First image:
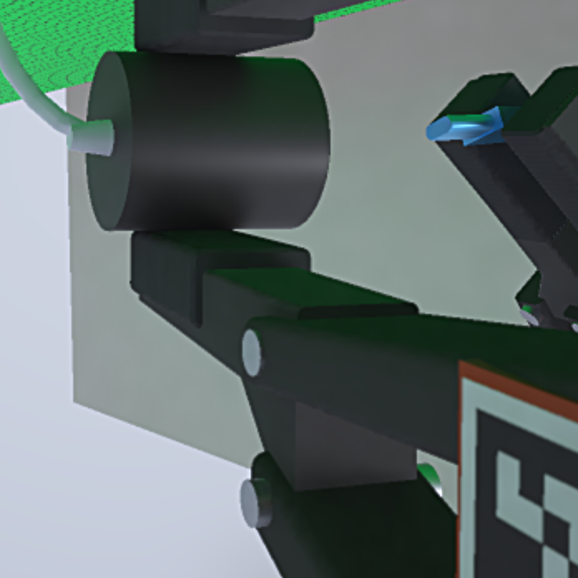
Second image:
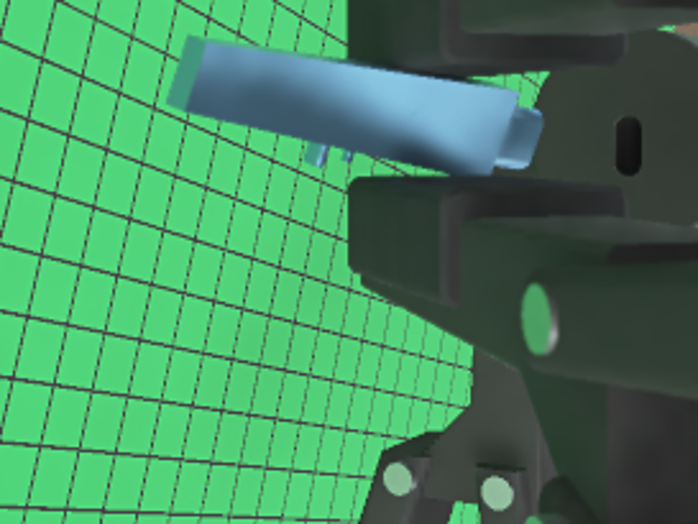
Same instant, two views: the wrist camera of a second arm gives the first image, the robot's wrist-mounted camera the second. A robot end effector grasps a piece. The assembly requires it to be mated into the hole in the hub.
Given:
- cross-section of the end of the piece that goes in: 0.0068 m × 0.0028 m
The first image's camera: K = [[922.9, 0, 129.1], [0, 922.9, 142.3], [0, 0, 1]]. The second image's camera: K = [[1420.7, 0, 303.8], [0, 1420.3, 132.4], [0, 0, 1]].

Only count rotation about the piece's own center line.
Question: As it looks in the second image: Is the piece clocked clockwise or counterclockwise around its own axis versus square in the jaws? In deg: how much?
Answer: clockwise, 19.0°
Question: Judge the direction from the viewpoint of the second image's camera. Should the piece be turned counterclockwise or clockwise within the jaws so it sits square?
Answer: counterclockwise
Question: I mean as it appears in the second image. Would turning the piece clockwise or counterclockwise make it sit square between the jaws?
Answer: counterclockwise
